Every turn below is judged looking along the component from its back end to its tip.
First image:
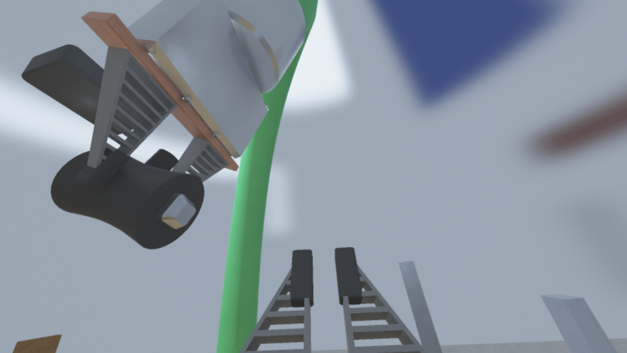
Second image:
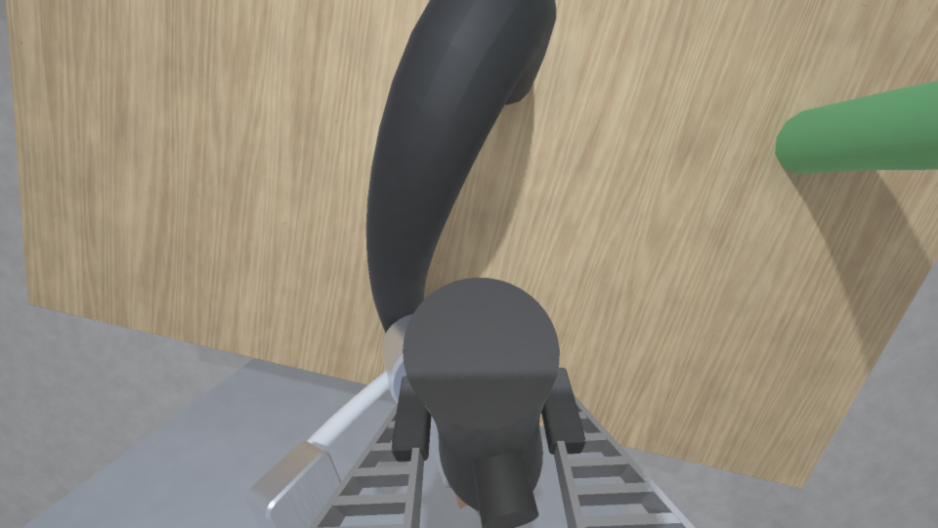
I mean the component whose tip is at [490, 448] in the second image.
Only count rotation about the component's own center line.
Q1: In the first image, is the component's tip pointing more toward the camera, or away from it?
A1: toward
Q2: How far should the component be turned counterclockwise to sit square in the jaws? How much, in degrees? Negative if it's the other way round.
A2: -8
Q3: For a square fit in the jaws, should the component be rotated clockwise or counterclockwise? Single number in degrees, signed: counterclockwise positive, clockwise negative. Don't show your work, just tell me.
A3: -8
